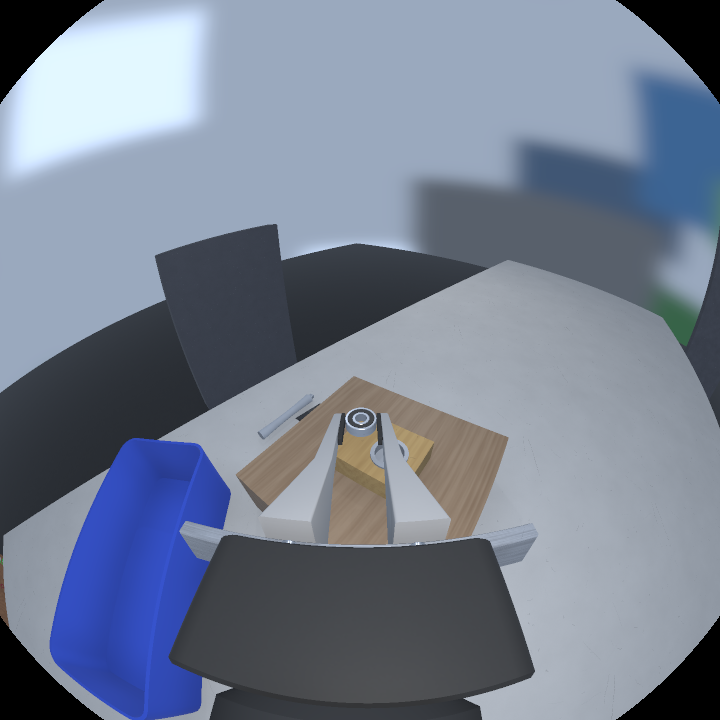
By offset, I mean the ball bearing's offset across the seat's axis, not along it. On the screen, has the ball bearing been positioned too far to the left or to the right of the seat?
It has been positioned too far to the left.

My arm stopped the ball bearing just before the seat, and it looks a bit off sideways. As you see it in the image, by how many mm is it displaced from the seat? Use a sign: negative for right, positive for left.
+17 mm

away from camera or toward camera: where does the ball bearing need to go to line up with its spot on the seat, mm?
toward camera, 6 mm

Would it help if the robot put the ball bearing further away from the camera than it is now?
No

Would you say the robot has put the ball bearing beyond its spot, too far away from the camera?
Yes
